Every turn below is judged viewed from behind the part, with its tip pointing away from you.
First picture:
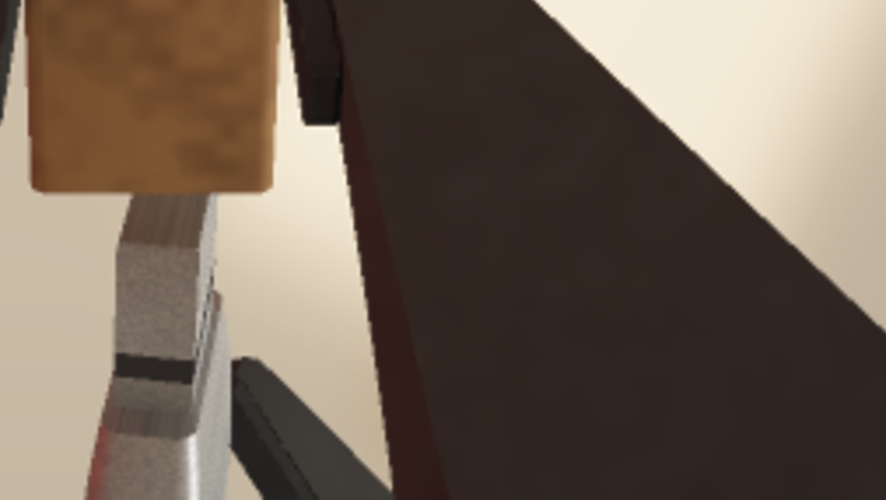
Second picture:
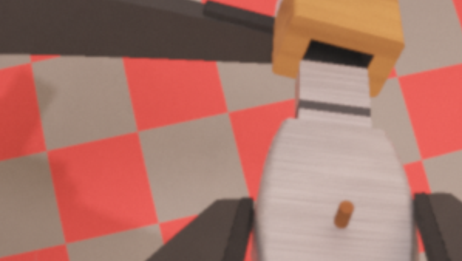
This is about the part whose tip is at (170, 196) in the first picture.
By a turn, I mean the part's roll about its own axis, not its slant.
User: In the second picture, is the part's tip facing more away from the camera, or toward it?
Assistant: away
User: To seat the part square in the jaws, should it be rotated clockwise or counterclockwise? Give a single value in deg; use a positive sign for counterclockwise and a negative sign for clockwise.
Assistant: 12
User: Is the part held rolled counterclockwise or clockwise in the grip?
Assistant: clockwise
